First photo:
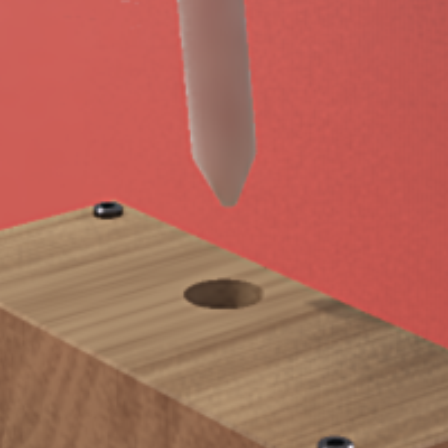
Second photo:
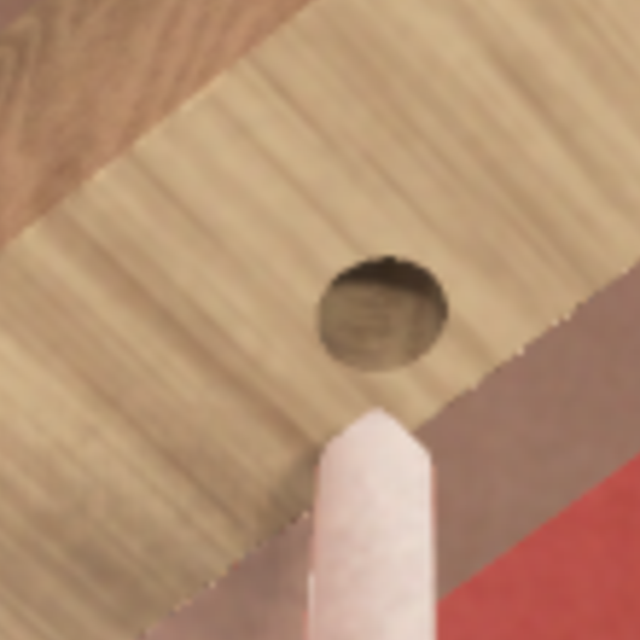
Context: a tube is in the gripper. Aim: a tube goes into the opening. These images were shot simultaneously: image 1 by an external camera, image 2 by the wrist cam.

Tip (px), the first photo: (229, 203)
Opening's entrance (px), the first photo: (224, 294)
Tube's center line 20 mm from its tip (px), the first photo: (218, 87)
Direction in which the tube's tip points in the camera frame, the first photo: [0.11, 0.90, 0.43]
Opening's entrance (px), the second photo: (381, 315)
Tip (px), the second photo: (377, 421)
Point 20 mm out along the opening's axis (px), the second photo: (417, 436)
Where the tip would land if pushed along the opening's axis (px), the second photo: (351, 326)
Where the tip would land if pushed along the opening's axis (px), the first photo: (230, 301)
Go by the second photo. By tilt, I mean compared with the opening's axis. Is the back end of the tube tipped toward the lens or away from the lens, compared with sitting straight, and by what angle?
Toward the lens, 6°
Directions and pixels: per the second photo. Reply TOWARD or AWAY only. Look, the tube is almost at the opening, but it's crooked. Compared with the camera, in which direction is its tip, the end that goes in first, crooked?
AWAY
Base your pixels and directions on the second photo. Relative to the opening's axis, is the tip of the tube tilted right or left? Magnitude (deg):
8 degrees right
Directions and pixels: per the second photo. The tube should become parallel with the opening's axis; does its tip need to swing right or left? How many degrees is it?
8 degrees left
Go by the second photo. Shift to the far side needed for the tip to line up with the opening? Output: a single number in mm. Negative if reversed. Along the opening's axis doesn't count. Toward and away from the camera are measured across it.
-0.2
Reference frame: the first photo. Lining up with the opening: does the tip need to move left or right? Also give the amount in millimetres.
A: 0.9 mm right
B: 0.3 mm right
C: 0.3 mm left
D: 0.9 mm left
D
